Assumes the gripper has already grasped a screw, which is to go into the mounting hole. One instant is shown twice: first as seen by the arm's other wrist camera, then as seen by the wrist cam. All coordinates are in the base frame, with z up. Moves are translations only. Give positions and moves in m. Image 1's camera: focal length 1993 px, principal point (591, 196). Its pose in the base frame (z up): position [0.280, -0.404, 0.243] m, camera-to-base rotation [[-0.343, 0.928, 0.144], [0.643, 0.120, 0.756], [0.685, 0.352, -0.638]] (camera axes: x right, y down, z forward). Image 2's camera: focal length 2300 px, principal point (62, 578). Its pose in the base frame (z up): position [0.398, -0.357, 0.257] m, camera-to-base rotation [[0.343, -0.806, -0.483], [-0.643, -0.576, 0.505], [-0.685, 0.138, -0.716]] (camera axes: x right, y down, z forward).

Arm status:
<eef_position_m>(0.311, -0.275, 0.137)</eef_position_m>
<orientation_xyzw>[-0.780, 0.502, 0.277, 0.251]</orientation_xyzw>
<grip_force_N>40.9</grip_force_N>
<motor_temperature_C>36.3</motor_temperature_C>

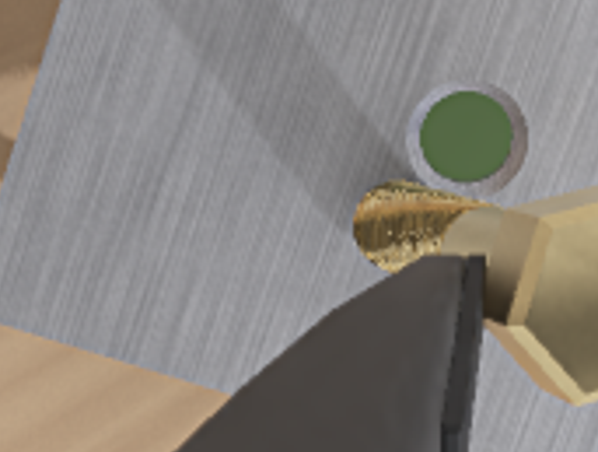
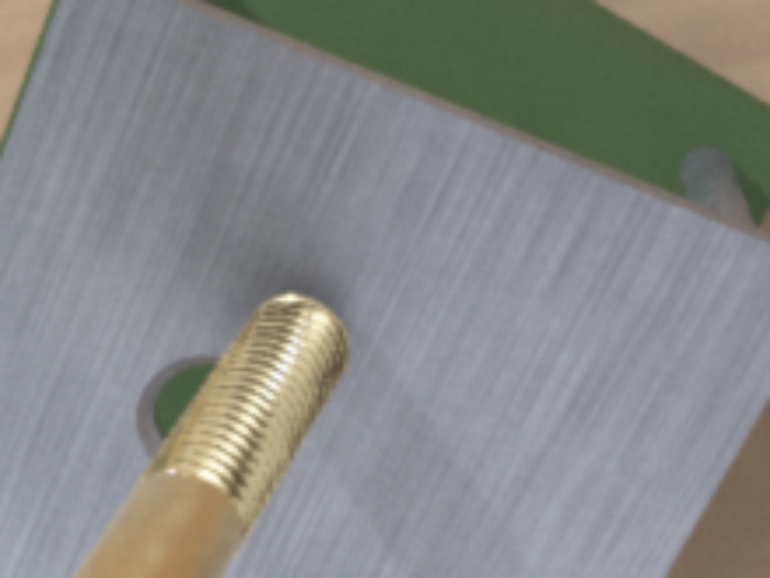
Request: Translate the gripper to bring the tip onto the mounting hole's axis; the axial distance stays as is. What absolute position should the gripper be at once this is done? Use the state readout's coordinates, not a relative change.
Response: (0.300, -0.271, 0.140)

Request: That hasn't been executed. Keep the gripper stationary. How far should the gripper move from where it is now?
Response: (0.000, 0.000, 0.000)
